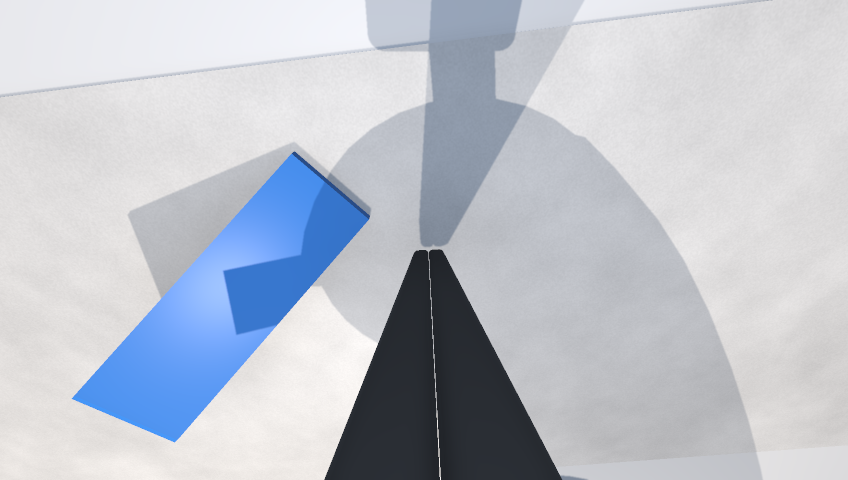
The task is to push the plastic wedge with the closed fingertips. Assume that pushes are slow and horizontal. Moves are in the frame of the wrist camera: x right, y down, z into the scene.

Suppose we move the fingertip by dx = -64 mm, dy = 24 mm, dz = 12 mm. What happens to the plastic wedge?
It slides along with almost no turn.
